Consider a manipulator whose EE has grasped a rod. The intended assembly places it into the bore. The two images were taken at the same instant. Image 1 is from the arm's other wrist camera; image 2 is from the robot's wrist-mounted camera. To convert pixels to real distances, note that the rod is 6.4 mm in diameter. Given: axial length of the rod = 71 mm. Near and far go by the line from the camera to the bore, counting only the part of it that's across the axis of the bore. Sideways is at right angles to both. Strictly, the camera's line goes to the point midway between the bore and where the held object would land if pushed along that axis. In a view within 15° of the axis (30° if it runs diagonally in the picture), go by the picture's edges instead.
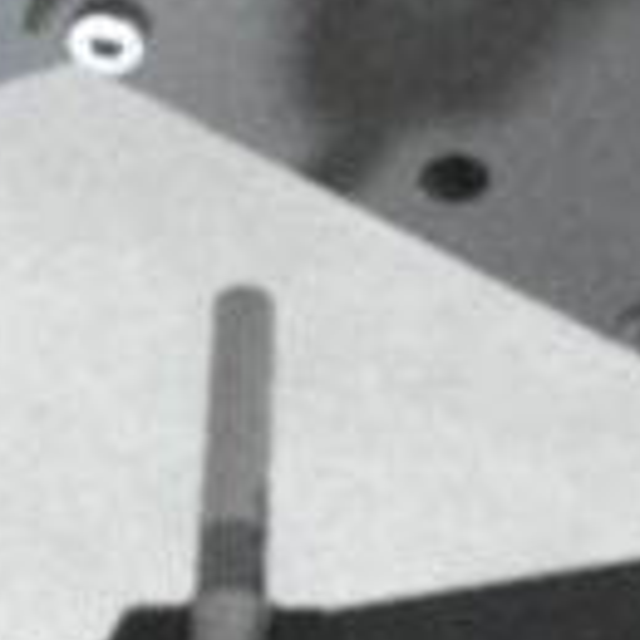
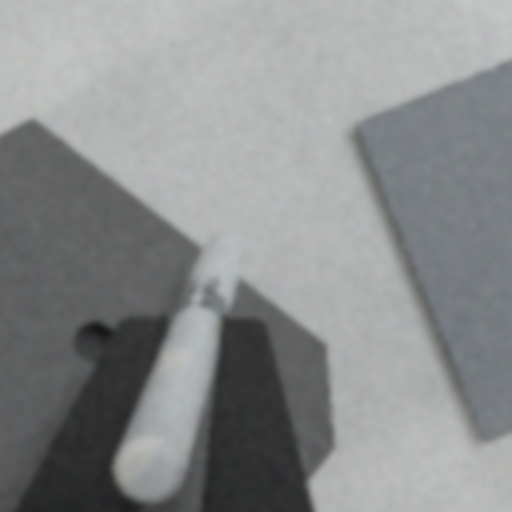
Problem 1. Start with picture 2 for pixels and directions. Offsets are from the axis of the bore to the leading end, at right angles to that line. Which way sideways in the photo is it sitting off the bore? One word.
right

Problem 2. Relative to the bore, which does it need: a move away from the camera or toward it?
away

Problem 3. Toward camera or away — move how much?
22.5 mm away from the camera.

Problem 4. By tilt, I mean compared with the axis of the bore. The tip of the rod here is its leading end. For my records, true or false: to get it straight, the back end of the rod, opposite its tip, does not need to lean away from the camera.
True
